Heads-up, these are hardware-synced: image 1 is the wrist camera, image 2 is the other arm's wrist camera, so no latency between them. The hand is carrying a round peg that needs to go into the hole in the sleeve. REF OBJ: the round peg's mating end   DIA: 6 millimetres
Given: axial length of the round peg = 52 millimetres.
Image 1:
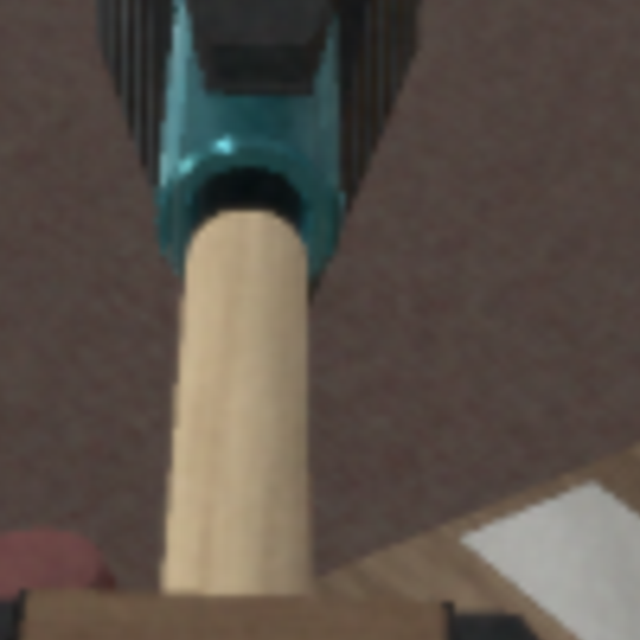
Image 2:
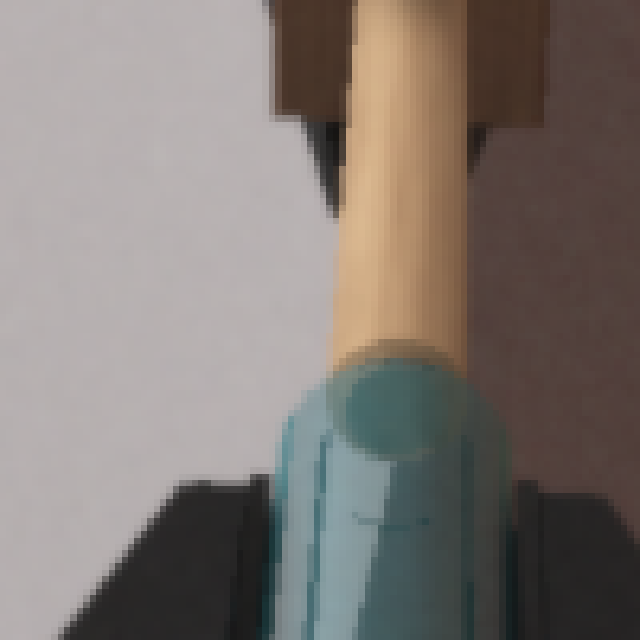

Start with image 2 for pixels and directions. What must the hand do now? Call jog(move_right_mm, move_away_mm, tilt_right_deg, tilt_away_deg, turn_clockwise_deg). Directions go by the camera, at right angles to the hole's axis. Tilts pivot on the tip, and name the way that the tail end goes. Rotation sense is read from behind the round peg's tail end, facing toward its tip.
jog(0.0, 0.0, 0, 0, 0)
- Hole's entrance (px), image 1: (248, 225)
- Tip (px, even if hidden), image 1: (247, 256)
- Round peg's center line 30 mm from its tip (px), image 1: (235, 600)
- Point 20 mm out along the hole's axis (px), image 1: (241, 429)
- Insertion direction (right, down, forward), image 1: [0.00, -0.31, 0.95]
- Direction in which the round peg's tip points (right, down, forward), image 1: [0.00, -0.31, 0.95]
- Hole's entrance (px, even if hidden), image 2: (395, 456)
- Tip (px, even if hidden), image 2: (396, 411)
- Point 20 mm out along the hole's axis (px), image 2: (404, 217)
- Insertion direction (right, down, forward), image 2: [0.01, 0.33, -0.95]
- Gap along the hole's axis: 3 mm
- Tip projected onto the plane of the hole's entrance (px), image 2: (395, 456)
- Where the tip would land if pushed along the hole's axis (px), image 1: (248, 225)
